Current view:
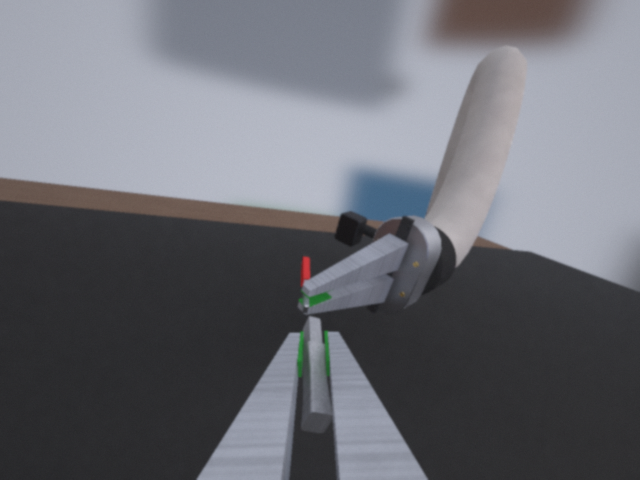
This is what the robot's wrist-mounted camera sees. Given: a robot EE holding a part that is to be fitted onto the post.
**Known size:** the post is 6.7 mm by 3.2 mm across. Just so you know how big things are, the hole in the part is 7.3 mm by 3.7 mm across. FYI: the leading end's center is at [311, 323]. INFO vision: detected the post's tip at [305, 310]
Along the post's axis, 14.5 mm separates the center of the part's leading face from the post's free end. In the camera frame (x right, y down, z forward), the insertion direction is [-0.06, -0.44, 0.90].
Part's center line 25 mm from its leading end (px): [313, 358]
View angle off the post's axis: 40.9°
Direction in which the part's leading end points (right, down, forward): [-0.07, -0.43, 0.90]
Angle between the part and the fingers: 14.6°
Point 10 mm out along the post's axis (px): [305, 320]
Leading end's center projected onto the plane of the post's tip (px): [310, 307]
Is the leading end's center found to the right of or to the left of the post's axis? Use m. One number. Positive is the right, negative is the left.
0.0034
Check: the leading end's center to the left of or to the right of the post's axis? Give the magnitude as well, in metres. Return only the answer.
0.0034 m right
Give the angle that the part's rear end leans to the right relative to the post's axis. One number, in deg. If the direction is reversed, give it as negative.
0.8
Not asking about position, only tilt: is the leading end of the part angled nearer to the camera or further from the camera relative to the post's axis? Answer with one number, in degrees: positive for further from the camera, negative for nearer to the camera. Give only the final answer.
0.3
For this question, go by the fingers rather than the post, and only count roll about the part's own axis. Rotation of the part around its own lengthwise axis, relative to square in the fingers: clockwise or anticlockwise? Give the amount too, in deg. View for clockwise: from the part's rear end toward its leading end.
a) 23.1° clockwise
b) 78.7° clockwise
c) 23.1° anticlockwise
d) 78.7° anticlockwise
a
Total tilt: 0.8°
